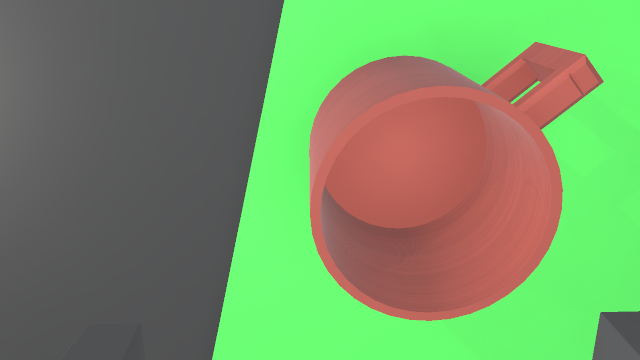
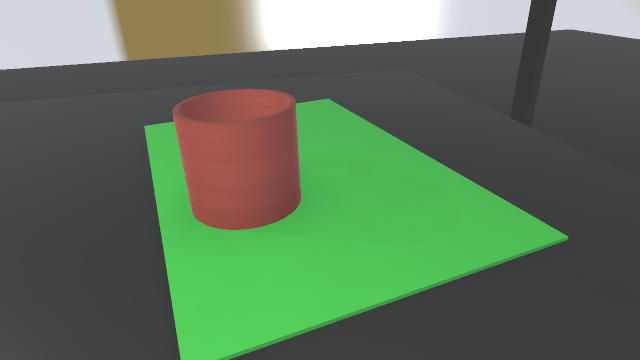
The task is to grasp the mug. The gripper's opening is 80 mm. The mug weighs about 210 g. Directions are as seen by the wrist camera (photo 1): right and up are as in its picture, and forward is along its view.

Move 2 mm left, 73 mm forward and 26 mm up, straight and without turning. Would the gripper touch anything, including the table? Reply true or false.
false

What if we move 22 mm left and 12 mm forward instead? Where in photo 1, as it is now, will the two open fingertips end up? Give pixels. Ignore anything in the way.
(52, 334) and (455, 325)

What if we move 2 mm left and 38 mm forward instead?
(184, 305) and (511, 297)

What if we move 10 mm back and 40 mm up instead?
(125, 121) and (624, 112)
